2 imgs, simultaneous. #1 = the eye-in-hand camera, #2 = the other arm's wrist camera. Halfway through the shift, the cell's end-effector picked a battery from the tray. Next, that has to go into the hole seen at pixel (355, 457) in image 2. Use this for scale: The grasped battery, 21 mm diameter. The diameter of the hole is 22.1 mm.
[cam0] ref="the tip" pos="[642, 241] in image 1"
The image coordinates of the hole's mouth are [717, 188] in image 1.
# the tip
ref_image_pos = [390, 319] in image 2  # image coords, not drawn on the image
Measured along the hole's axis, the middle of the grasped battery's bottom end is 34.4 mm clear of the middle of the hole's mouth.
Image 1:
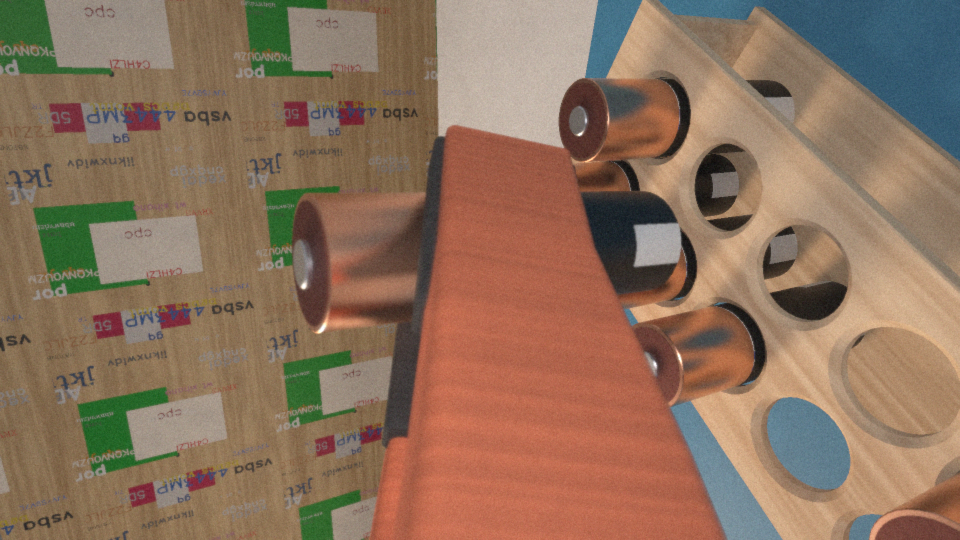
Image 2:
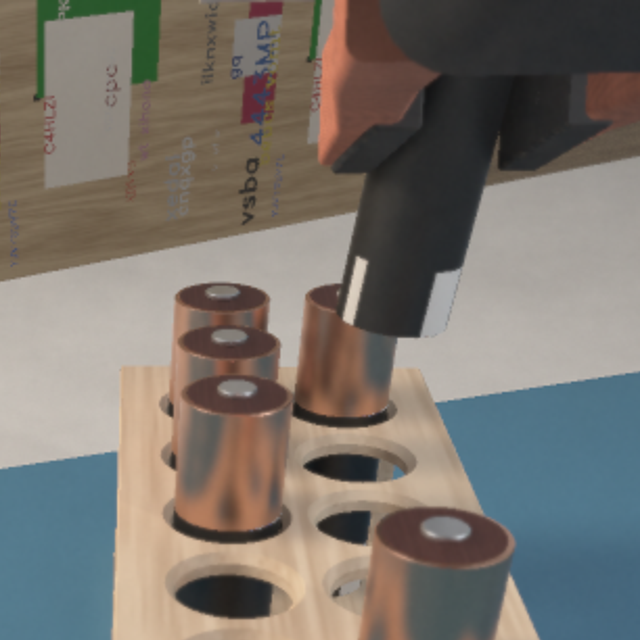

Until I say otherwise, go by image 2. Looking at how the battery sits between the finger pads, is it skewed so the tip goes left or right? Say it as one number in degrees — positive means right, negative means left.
-6
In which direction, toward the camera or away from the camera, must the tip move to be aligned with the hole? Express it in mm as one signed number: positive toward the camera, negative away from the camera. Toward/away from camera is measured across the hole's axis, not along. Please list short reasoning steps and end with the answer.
Image 2: tip at [390, 319], hole at [355, 457]
Image 1: tip at [642, 241], hole at [717, 188]
Let g be the gap along the axis, d the offset away from image 2's camera, and s the offset to the right in image 2
s ≈ 3.0 mm
In image 2 it looks 26.3 mm out along the axis: 0.92 g + 0.4 d = 26.3
In image 1 it looks 9.3 mm across the axis (down is positive): -0.84 d - 0.54 s = 9.3
Solving: g = 34.2 mm, d = -13.0 mm
So: -13.0
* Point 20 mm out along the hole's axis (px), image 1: [657, 194]
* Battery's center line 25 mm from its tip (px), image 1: [547, 247]
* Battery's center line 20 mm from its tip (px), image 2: [416, 213]
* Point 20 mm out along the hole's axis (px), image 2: [367, 366]
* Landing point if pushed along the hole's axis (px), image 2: [366, 484]
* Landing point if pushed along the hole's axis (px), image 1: [752, 224]
